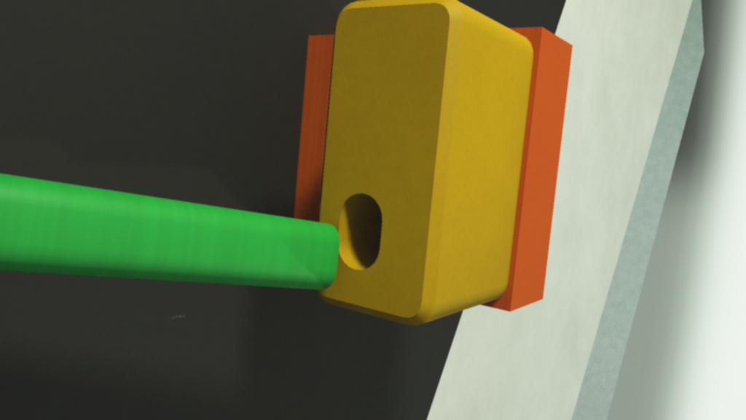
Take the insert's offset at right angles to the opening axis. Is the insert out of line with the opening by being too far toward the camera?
No
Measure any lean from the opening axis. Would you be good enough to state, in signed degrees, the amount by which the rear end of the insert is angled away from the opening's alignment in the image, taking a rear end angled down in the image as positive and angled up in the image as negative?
-10°
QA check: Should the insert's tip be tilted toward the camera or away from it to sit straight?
The tip should be tilted 11° away from the camera.
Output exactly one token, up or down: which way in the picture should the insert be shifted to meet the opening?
up
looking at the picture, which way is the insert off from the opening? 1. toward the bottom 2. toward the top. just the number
1
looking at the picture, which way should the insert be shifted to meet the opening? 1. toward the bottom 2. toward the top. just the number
2
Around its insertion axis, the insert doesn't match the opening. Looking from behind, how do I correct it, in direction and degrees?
Clockwise by 6°
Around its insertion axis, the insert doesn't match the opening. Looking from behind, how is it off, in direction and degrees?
Counter-clockwise by 6°
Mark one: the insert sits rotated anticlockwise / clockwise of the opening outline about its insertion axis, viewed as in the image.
anticlockwise
